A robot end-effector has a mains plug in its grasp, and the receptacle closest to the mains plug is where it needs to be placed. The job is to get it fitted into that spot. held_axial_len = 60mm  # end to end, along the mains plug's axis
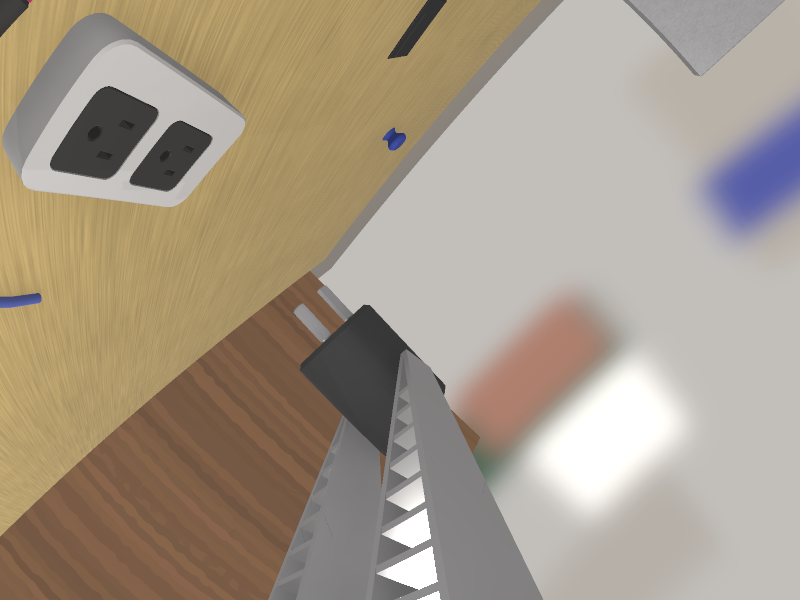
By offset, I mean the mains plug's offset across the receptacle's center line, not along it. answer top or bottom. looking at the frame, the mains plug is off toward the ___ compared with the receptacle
bottom
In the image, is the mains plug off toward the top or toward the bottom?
Bottom
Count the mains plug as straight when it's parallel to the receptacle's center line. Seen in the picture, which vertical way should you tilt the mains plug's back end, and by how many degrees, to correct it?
Up, 2°
